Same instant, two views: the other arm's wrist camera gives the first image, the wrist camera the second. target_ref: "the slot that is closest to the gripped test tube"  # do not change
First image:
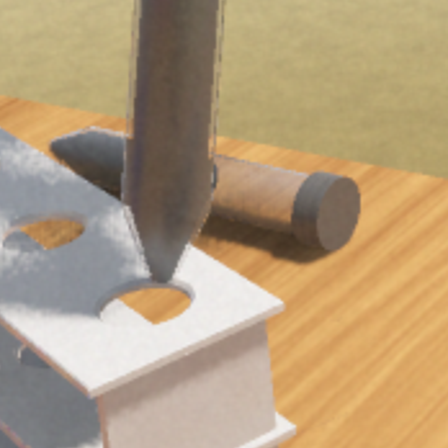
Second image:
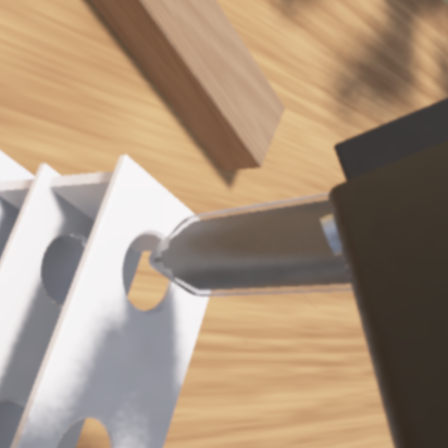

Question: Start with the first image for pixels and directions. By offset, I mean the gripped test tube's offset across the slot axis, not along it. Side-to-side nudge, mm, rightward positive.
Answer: -4 mm

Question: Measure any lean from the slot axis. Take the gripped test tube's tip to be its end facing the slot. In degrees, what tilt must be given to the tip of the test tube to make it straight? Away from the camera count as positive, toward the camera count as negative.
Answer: +7°

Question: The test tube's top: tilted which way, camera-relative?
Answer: Away from the camera.

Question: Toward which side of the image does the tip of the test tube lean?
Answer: Left
